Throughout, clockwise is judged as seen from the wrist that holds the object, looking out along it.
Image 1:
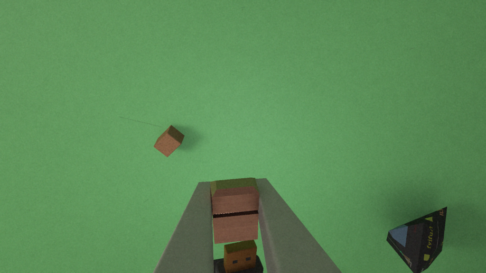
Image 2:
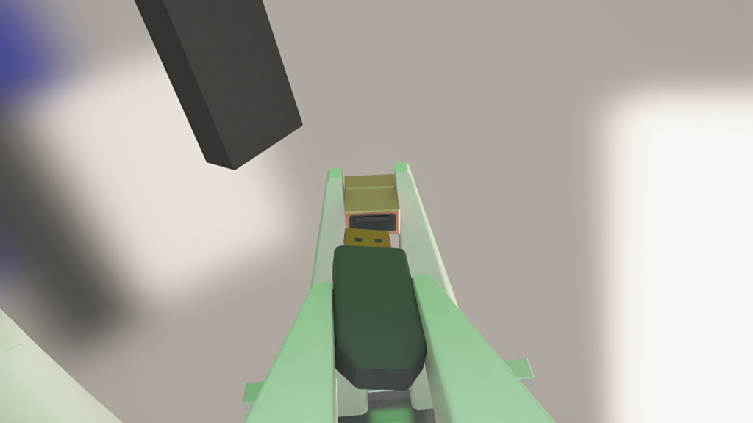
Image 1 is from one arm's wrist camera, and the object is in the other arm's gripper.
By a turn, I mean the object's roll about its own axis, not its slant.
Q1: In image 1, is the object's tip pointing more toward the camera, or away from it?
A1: toward

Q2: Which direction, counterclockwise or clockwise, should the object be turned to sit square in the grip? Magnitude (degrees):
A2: counterclockwise, 9°

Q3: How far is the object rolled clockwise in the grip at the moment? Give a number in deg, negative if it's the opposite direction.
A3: 9

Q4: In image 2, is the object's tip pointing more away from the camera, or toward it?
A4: away
